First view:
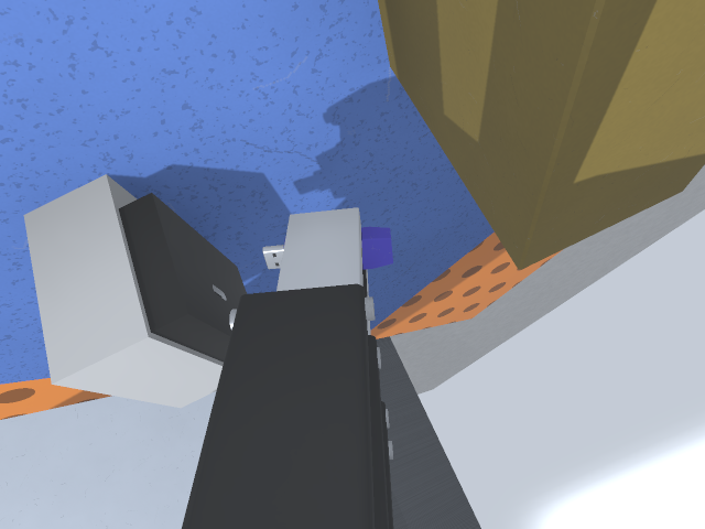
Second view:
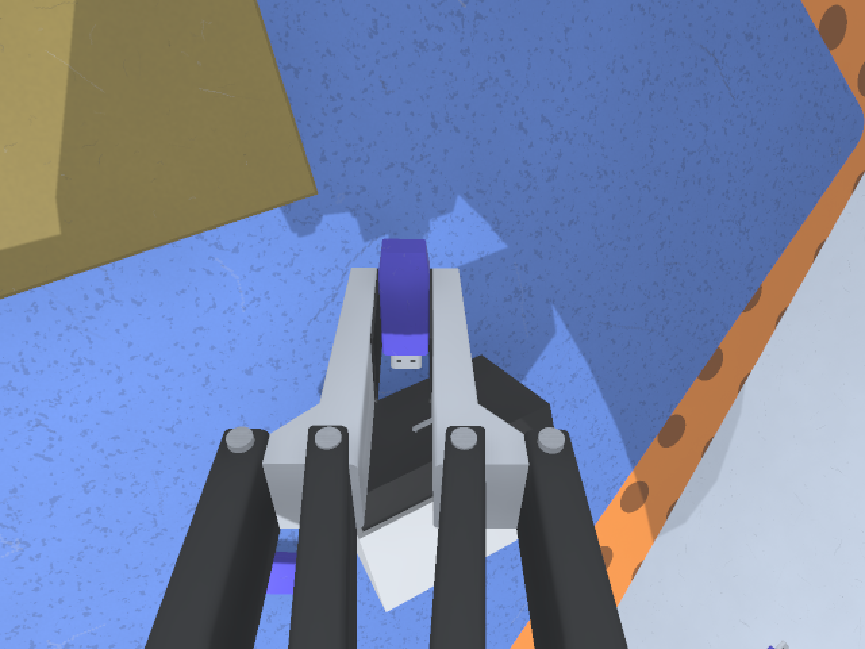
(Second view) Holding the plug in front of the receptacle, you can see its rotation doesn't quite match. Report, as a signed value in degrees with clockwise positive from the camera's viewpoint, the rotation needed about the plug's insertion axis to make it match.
-26 degrees

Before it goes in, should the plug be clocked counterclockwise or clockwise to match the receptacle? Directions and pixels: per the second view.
counterclockwise

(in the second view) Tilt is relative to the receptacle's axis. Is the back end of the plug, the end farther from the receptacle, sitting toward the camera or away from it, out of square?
Toward the camera

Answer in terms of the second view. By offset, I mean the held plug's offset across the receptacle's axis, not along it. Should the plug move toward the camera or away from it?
toward

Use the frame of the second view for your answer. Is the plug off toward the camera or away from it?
away

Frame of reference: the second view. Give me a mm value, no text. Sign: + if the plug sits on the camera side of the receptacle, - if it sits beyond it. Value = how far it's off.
-3.4

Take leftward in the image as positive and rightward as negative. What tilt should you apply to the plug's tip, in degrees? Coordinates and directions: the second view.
-10°

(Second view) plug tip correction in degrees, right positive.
10

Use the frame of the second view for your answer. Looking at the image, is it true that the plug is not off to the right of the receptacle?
Yes

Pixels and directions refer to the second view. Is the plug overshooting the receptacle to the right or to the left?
left

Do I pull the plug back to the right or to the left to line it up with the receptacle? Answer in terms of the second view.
right
